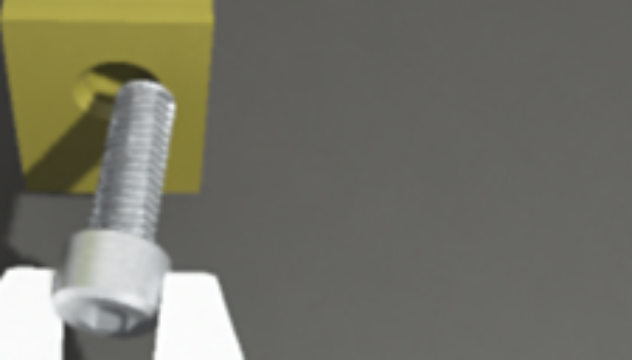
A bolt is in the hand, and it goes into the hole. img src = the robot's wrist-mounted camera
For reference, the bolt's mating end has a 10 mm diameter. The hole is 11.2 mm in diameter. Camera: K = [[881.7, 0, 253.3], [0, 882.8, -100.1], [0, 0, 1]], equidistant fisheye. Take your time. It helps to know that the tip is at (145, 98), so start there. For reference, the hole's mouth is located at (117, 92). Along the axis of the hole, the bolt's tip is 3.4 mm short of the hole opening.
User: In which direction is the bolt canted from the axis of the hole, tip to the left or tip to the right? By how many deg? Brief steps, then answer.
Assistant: Tip at (145, 98)
30 mm back along its center line: (116, 258)
If it were straight, that would be at (147, 255)
The difference has a component of 31.2 px to the left
At about 7.04 px/mm, that's 31.2 / 7.04 = 4.4 mm
Its tail end leans asin(4.4 / 30) = 8° that way, so its tip points to the right
Answer: 8° right

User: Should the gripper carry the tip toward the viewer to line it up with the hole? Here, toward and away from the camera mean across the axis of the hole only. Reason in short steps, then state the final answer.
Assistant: Tip at (145, 98), hole at (117, 92)
Gap along the axis ≈ 3.4 mm
Pushed straight in, it lands at (145, 83)
Its miss has a component of 9.3 px toward the viewer
Scale that way ≈ 3.98 px/mm
Offset = 9.3 / 3.98 = 2.3 mm
Answer: no

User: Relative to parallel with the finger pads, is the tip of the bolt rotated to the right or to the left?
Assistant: right

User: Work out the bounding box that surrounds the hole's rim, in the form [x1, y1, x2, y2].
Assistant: [84, 70, 150, 113]

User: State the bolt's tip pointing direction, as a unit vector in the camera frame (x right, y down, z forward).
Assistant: [0.06, -0.62, 0.78]

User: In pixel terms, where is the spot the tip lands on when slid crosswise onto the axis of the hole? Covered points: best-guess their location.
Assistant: (117, 107)
